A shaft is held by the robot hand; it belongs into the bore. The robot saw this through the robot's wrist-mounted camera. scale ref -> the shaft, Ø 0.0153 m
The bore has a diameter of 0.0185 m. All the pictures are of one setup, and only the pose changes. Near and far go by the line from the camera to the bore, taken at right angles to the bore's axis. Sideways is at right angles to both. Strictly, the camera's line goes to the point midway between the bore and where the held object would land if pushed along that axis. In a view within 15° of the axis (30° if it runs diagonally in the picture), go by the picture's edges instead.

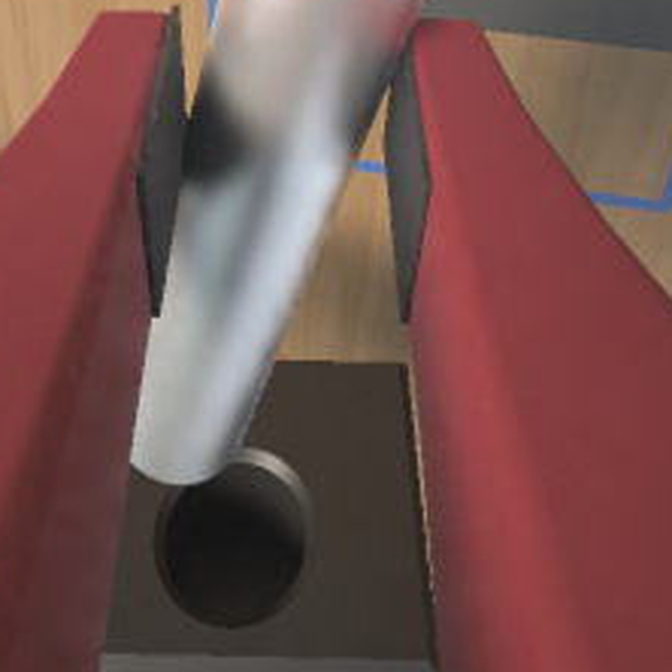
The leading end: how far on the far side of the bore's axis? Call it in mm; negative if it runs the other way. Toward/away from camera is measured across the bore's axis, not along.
2.7
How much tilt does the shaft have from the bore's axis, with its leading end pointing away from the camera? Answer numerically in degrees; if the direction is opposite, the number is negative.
3
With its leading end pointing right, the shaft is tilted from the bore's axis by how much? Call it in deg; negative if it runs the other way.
-13
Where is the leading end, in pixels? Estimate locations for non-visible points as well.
(179, 419)
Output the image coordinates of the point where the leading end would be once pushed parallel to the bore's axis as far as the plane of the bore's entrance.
(187, 515)

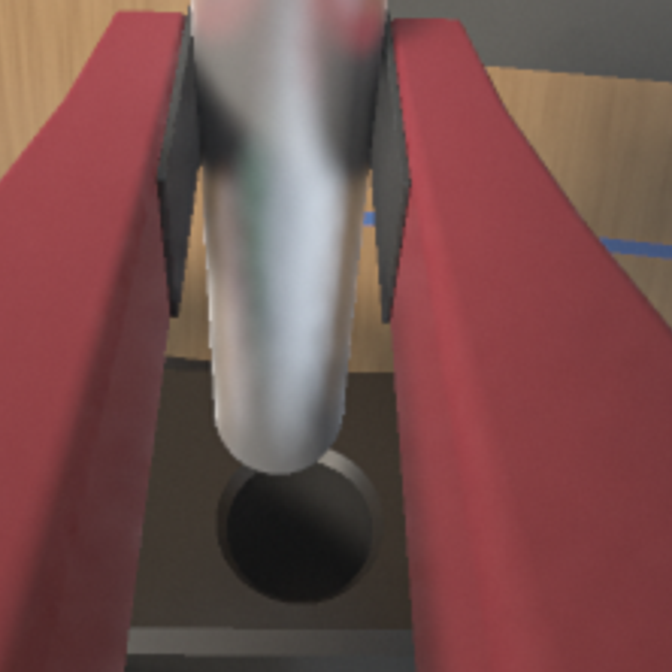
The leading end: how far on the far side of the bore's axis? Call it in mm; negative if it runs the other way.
0.6
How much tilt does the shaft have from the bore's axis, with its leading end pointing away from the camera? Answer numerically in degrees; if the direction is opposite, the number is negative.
16
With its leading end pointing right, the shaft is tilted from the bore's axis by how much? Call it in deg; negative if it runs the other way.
-1
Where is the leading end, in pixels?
(279, 410)
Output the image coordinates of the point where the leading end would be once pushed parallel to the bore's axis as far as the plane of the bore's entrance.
(277, 511)

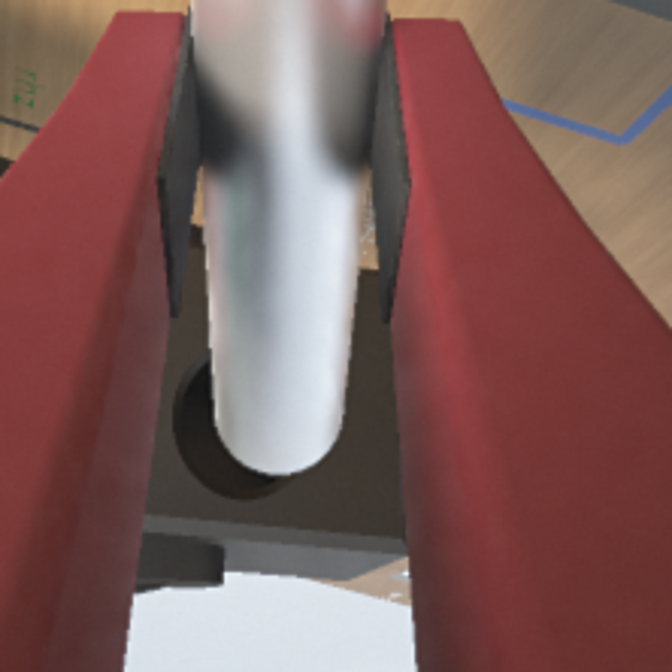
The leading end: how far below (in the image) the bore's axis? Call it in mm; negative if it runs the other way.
5.1
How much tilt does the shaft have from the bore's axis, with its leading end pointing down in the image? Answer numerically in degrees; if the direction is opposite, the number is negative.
13
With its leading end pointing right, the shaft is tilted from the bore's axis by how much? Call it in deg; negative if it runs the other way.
13
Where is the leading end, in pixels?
(279, 410)
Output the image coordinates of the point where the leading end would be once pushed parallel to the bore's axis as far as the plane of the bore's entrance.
(239, 454)

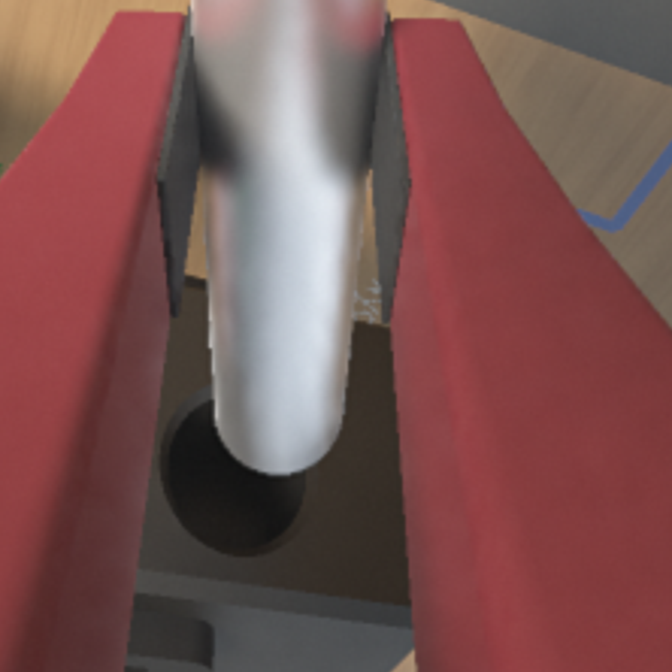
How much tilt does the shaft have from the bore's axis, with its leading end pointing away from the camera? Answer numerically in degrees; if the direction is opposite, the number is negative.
9
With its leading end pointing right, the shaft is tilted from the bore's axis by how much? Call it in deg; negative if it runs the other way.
13
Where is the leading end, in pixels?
(279, 410)
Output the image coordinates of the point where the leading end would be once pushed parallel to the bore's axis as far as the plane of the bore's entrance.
(249, 464)

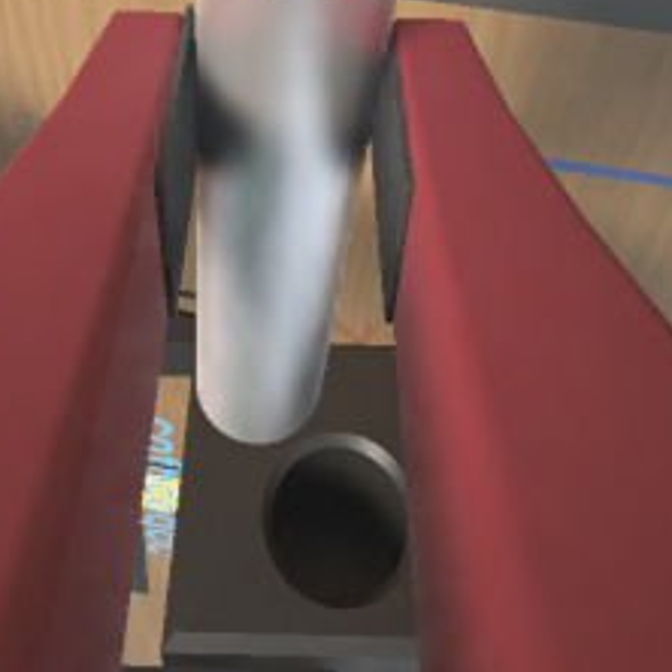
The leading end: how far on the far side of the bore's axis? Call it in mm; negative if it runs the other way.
4.6
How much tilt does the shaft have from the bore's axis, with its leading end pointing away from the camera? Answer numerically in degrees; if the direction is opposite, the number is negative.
2
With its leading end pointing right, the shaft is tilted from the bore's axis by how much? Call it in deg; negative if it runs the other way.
-2
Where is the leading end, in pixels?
(258, 381)
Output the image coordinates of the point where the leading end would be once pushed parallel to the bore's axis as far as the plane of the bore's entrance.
(256, 466)

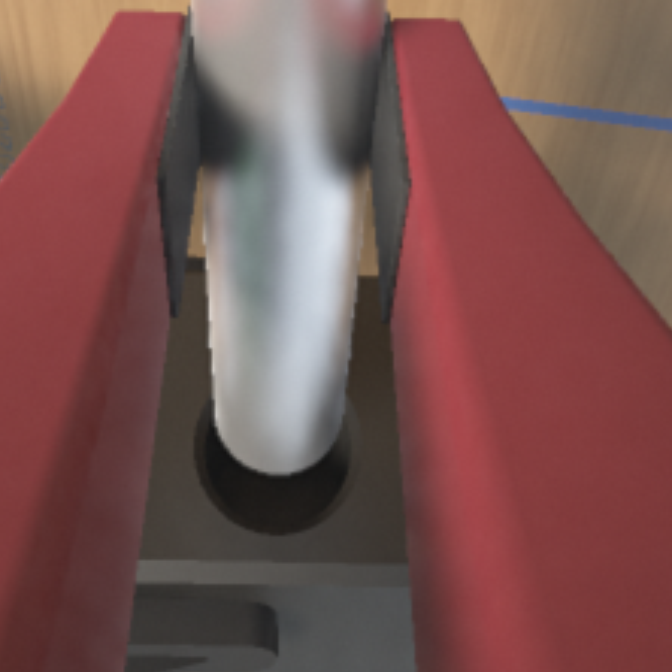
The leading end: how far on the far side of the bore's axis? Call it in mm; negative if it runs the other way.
0.0
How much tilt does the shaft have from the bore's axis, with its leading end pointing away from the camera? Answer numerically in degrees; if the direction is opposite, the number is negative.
0
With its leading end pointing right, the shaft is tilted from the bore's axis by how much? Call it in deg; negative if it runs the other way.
0
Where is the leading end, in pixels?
(279, 410)
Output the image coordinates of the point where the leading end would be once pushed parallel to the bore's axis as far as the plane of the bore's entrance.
(278, 440)

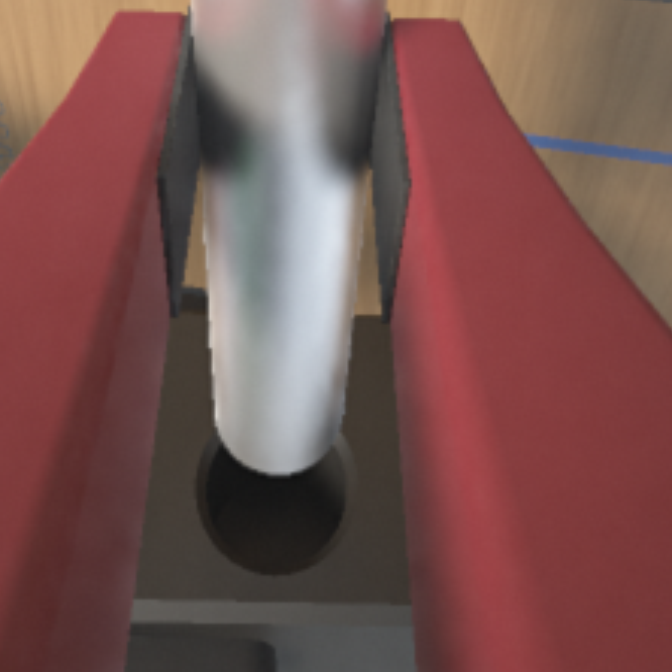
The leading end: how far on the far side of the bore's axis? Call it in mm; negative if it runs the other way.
1.0
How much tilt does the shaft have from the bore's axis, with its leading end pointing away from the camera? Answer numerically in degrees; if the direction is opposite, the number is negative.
0
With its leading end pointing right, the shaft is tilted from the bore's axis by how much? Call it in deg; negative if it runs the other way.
0
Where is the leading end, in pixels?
(279, 410)
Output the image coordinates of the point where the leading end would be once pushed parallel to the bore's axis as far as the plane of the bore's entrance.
(277, 472)

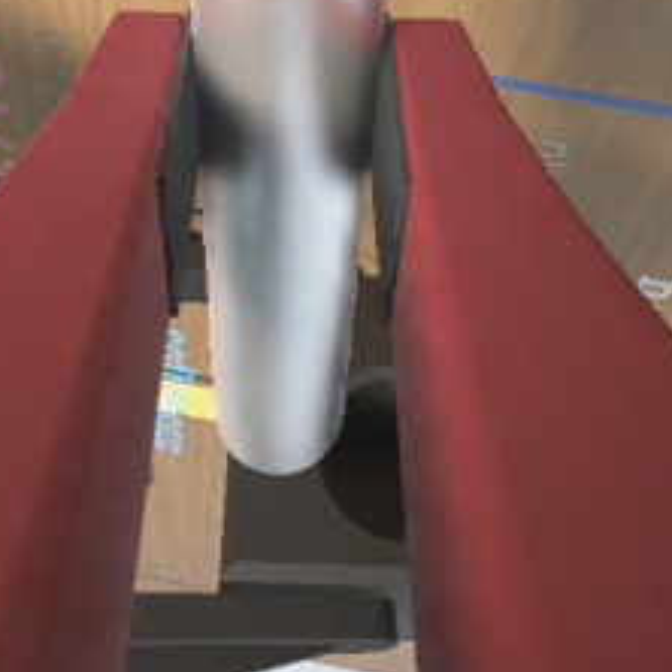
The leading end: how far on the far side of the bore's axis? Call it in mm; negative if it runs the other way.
-6.1
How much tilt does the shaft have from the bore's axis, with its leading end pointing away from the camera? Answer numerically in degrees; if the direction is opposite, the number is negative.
-6
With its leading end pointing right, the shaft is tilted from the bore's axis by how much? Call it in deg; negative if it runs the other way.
5
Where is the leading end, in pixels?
(279, 410)
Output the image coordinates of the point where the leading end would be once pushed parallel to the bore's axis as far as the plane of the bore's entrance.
(272, 451)
